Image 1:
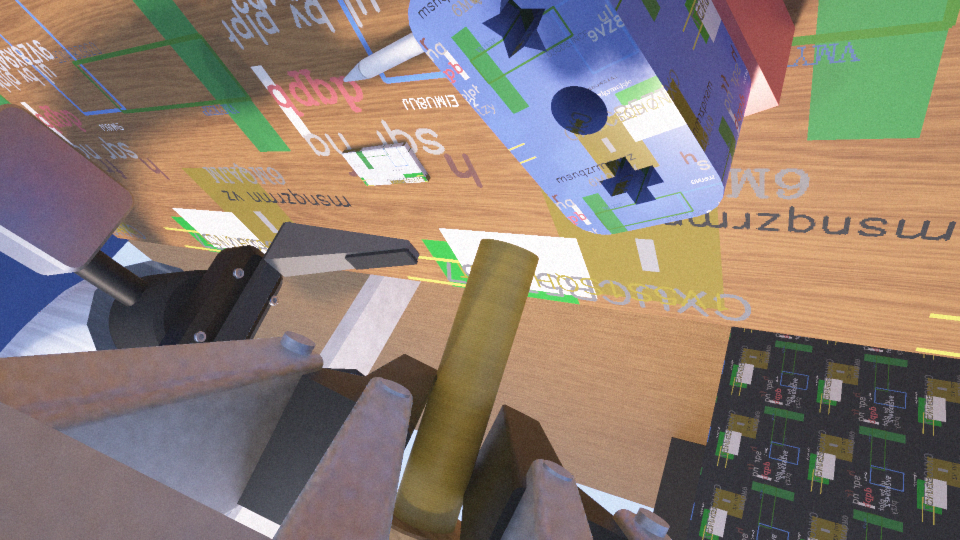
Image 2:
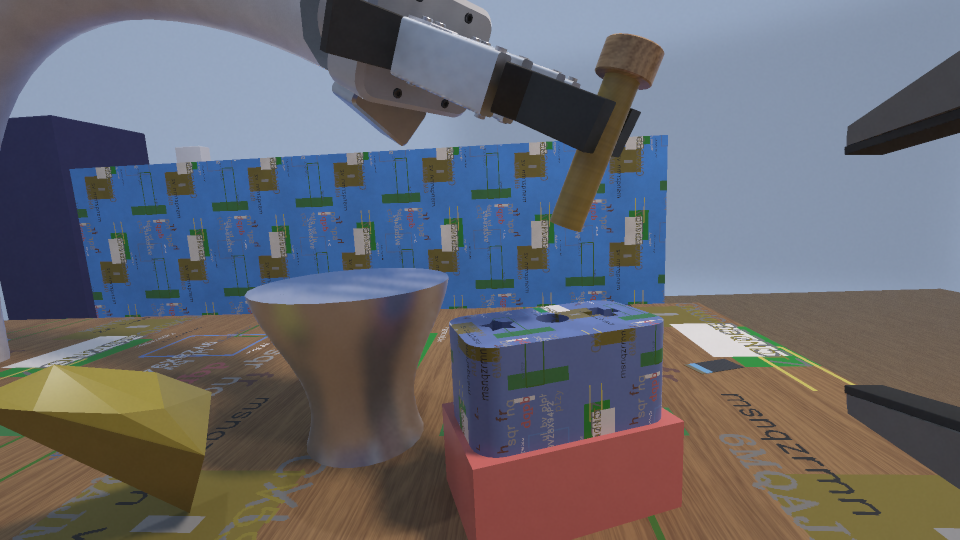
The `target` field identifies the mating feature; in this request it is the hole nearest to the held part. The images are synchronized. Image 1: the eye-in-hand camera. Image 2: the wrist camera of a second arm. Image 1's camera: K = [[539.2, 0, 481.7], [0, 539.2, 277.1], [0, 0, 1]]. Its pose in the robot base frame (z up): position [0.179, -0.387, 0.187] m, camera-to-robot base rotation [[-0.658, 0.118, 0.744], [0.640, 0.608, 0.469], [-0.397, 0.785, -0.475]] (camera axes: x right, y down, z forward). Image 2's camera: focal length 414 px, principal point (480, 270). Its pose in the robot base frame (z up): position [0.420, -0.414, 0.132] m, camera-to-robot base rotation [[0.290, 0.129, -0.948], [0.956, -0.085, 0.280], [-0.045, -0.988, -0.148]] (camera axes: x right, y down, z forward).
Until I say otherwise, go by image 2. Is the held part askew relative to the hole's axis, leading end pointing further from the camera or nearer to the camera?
Further
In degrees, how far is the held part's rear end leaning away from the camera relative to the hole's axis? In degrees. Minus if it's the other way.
-2.7
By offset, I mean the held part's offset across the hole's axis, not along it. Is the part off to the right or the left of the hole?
It's off to the right.
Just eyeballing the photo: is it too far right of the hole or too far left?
It's too far right.
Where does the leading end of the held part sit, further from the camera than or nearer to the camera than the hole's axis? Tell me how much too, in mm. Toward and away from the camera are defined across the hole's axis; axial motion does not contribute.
4 mm nearer
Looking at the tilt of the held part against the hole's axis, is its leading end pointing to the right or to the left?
Left
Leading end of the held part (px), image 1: (509, 249)
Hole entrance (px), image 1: (578, 111)
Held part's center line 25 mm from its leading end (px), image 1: (474, 358)
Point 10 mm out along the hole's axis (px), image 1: (565, 138)
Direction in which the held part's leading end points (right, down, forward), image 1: [0.31, -0.94, 0.14]
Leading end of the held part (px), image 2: (565, 226)
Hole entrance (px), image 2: (552, 318)
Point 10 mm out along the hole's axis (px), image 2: (551, 296)
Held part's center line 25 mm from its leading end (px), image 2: (587, 167)
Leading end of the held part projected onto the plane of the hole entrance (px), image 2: (566, 320)
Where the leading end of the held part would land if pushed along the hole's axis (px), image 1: (568, 130)
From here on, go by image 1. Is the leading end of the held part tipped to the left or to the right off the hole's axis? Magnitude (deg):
8.1° left
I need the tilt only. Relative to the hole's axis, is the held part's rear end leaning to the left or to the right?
Right
